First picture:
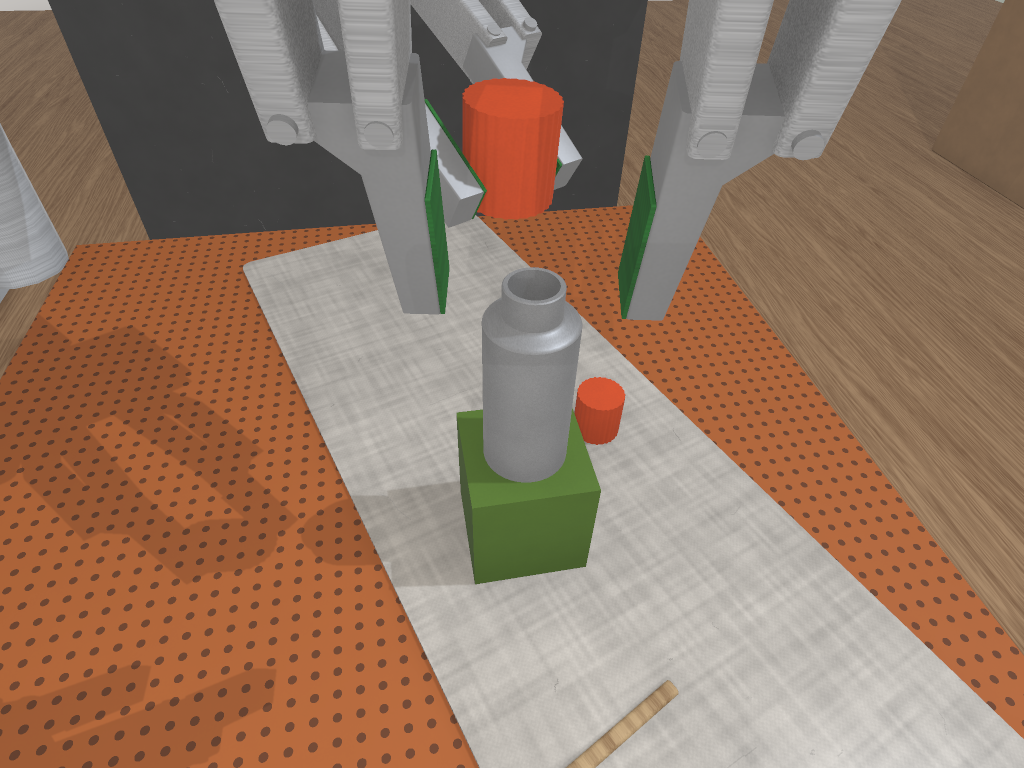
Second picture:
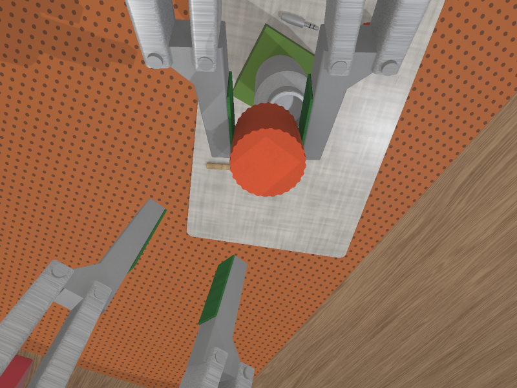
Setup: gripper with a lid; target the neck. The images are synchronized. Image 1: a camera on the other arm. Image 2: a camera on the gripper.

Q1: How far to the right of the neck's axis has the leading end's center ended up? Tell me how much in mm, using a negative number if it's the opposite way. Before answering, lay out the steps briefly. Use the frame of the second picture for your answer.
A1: Leading end at (266, 133), neck at (288, 112)
Gap along the axis ≈ 38.2 mm
Pushed straight on, it lands at (265, 110)
Its miss has a component of 22.3 px to the left
Scale that way ≈ 1.85 px/mm
Offset = 22.3 / 1.85 = 12.1 mm
=> -12.1

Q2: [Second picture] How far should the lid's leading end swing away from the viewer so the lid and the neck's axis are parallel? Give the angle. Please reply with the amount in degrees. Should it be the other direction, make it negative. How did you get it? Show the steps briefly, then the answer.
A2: Leading end at (266, 133)
20 mm back along its center line: (267, 153)
If it were straight, that would be at (267, 150)
The difference has a component of 2.5 px away from the viewer
At about 2.4 px/mm, that's 2.5 / 2.4 = 1.0 mm
Its tail end leans asin(1.0 / 20) = 3° that way, so its leading end points toward the viewer
=> 3

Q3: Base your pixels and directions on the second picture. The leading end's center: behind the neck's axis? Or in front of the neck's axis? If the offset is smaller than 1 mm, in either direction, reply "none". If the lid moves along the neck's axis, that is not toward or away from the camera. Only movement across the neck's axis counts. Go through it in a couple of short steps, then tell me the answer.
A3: The second picture: leading end at (266, 133), neck at (288, 112)
The first picture: leading end at (507, 195), neck at (534, 284)
Let g be the gap along the axis, d the offset away from the second picture's camera, and s the offset to the right in the second picture
s ≈ -12.1 mm
In the second picture it looks 5.9 mm out along the axis: 0.28 g + 0.95 d + 0.11 s = 5.9
In the first picture it looks 27.0 mm out along the axis: 0.82 g - 0.34 d + 0.46 s = 27.0
Solving: g = 38.2 mm, d = -3.6 mm
=> in front
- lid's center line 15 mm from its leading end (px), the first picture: (510, 148)
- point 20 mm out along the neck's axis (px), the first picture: (537, 235)
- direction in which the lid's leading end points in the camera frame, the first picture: [-0.07, 0.69, 0.72]
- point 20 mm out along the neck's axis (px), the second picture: (291, 124)
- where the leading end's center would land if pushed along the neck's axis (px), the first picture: (505, 295)

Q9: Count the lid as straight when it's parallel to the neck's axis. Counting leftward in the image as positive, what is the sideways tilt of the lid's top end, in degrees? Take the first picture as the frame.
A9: -2°

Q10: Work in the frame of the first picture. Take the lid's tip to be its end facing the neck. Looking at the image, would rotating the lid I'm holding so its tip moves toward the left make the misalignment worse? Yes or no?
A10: Yes
